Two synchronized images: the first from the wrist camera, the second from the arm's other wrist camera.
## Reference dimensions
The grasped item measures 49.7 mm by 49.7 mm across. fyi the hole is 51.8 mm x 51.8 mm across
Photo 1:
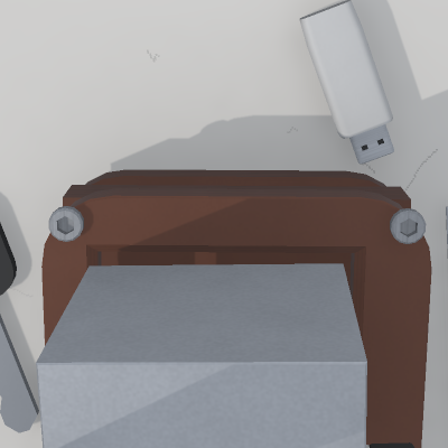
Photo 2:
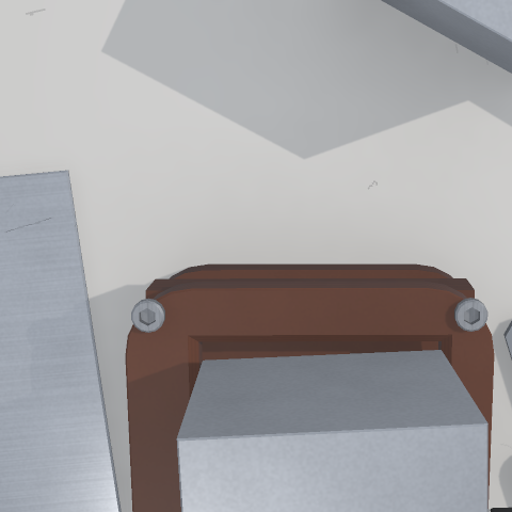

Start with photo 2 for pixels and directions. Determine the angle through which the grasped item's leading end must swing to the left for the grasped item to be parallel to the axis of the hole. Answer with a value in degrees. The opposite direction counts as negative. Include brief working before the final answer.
Leading end at [326, 467]
20 mm back along its center line: [331, 508]
If it were straight, that would be at [327, 511]
The difference has a component of 4.1 px to the right
At about 5.22 px/mm, that's 4.1 / 5.22 = 0.8 mm
Its rear end leans asin(0.8 / 20) = 2° that way, so its leading end points to the left
Answer: -2

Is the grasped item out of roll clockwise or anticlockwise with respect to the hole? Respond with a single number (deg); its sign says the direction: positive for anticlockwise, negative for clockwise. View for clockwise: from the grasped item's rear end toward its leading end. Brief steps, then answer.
Across its leading end, its midline runs from [209, 473] to [442, 461]
Matched to the hole, that would run from [209, 469] to [442, 464]
So it's rolled about 2° anticlockwise
Answer: 2

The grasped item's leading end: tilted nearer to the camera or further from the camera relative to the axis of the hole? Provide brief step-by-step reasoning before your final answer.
Leading end at [326, 467]
20 mm back along its center line: [331, 508]
If it were straight, that would be at [327, 511]
The difference has a component of 2.6 px nearer to the camera
At about 4.83 px/mm, that's 2.6 / 4.83 = 0.5 mm
Its rear end leans asin(0.5 / 20) = 1° that way, so its leading end points further from the camera
Answer: Further

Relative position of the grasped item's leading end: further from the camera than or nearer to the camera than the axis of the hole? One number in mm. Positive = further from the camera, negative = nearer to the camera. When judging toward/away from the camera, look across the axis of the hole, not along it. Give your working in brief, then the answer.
Photo 2: leading end at [326, 467], hole at [320, 459]
Photo 1: leading end at [218, 380], hole at [225, 375]
Let g be the gap along the axis, d the offset away from photo 2's camera, and s the offset to the right in photo 2
s ≈ 1.3 mm
In photo 2 it looks 1.7 mm out along the axis: 0.4 g + 0.92 d - 0.01 s = 1.7
In photo 1 it looks 1.0 mm out along the axis: 0.41 g - 0.91 d = 1.0
Solving: g = 3.3 mm, d = 0.4 mm
Answer: 0.4

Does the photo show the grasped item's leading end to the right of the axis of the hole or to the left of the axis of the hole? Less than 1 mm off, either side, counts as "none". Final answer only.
Right

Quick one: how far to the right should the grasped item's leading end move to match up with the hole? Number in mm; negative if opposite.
-1.3
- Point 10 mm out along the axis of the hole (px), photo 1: [225, 397]
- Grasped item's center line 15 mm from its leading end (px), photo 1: [214, 416]
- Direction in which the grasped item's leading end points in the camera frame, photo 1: [0.05, -0.25, 0.97]
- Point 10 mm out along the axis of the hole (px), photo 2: [320, 479]
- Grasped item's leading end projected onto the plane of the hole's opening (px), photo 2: [326, 460]
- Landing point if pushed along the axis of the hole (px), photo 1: [218, 373]

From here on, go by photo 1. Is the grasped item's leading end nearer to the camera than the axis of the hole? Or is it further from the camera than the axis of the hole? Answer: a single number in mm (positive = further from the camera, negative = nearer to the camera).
-0.4

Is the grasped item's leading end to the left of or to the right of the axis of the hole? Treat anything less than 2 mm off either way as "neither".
neither

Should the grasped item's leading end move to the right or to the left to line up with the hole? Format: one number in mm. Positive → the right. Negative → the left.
1.3
